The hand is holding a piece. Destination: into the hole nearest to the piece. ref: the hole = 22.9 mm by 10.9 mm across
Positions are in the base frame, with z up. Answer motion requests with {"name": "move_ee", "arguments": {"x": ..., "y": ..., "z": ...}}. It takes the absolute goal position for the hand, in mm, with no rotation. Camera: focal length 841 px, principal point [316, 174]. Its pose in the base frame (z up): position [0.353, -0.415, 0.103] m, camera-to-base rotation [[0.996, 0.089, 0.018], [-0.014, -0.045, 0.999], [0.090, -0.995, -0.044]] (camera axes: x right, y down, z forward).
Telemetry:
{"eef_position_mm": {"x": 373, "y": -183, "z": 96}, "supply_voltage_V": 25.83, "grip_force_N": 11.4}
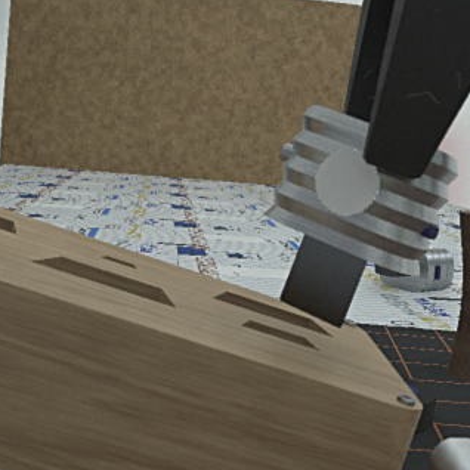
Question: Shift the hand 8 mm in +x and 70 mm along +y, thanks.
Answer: {"name": "move_ee", "arguments": {"x": 381, "y": -113, "z": 96}}
